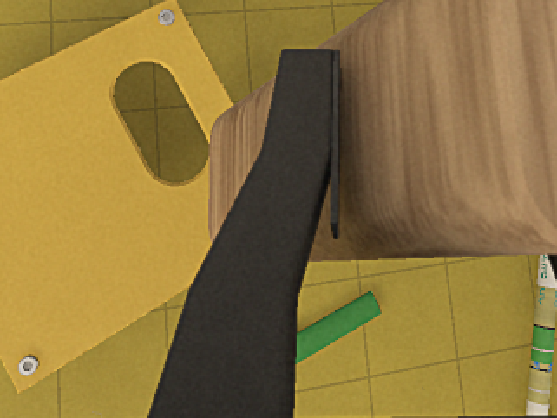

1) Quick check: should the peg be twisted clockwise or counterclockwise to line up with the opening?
counterclockwise
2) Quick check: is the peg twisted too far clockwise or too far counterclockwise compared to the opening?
clockwise
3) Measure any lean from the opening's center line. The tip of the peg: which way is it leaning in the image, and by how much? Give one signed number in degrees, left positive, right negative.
13°
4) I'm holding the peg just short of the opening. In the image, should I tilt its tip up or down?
Up
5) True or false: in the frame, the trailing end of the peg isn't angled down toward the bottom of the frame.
True
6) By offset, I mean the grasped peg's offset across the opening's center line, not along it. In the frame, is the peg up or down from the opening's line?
It's down from the line in the frame.
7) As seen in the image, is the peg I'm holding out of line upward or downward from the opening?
downward
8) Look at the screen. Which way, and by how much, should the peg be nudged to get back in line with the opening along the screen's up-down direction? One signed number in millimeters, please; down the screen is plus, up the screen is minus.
-18 mm
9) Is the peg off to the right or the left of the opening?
It's off to the right.
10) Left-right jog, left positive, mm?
24 mm
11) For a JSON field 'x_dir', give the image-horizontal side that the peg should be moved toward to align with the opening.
left
